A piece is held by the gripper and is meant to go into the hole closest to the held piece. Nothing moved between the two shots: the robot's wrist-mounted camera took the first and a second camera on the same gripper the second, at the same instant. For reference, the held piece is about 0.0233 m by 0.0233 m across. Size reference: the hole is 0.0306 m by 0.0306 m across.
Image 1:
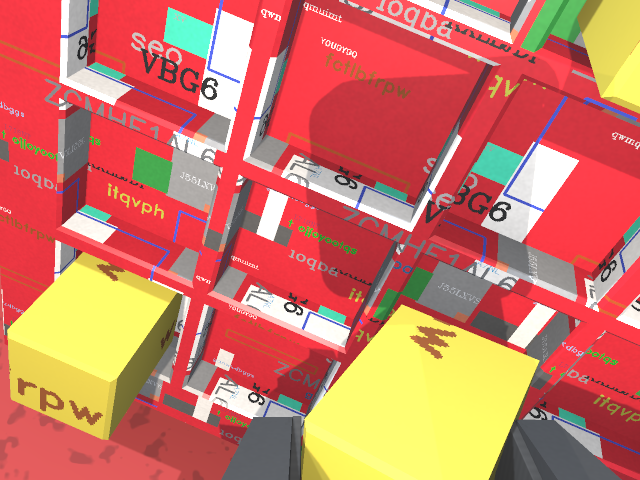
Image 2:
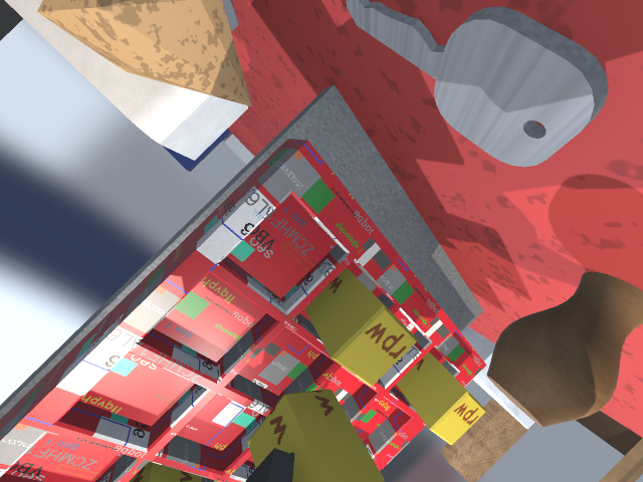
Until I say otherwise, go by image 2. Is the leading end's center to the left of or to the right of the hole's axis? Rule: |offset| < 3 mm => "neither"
neither
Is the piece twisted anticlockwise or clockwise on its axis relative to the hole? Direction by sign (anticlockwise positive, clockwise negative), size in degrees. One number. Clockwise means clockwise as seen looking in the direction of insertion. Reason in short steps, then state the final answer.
Across its leading end, its midline runs from (274, 432) to (307, 391)
Matched to the hole, that would run from (269, 432) to (312, 391)
So it's rolled about 16° anticlockwise
=> 16
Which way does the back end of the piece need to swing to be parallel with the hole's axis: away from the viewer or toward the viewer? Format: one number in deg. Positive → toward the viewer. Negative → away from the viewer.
16
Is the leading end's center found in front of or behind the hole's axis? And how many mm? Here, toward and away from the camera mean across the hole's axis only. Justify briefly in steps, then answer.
Image 2: leading end at (290, 412), hole at (284, 374)
Image 1: leading end at (455, 380), hole at (463, 343)
Let g be the gap along the axis, d the offset away from image 2's camera, and s the offset to the right in image 2
s ≈ -1.8 mm
In image 2 it looks 12.5 mm out along the axis: 0.73 g + 0.69 d + 0.01 s = 12.5
In image 1 it looks 6.5 mm out along the axis: 0.7 g - 0.57 d + 0.43 s = 6.5
Solving: g = 13.5 mm, d = 3.8 mm
=> 3.8 mm behind
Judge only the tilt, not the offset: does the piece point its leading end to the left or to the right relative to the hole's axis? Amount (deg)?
8° left
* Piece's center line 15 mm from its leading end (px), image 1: (421, 437)
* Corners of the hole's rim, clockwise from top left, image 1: (423, 256), (581, 324), (498, 416), (364, 359)
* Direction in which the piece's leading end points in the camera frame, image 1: [0.52, -0.41, 0.75]
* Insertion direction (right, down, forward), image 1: [0.26, -0.57, 0.78]
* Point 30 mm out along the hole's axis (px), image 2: (307, 448)
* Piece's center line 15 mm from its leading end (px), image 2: (310, 456)
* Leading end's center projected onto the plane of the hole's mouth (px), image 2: (282, 382)
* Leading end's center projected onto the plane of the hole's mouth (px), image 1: (460, 326)
